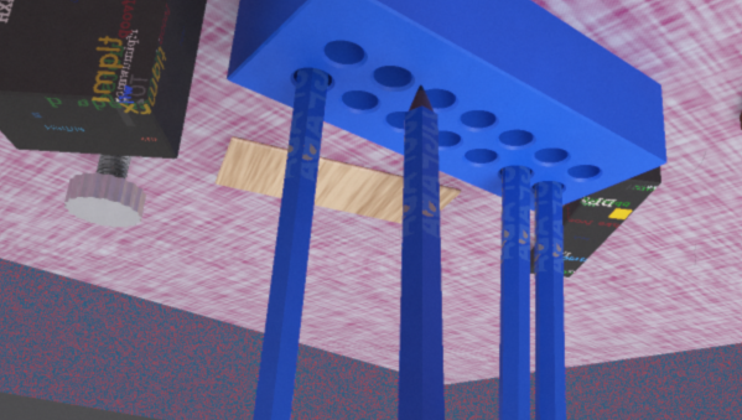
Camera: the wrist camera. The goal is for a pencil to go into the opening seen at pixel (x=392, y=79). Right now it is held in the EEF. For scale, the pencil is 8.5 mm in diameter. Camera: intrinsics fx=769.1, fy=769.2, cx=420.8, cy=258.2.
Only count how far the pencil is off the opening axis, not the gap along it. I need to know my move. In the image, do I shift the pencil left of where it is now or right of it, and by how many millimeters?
Left of it, 7 mm
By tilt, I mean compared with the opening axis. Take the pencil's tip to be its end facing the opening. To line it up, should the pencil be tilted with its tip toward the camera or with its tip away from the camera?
Tilt it 20° with its tip toward the camera.
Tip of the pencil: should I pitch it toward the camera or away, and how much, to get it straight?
Toward, 20°
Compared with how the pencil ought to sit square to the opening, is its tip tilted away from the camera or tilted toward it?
Away from the camera
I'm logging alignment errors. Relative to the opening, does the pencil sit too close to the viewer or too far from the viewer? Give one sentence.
It sits too close to the viewer.
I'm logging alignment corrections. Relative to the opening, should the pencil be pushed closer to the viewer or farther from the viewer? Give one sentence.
It should be pushed farther from the viewer.
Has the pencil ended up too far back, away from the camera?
No
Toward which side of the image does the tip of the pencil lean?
Left
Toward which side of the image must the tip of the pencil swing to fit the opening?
Right
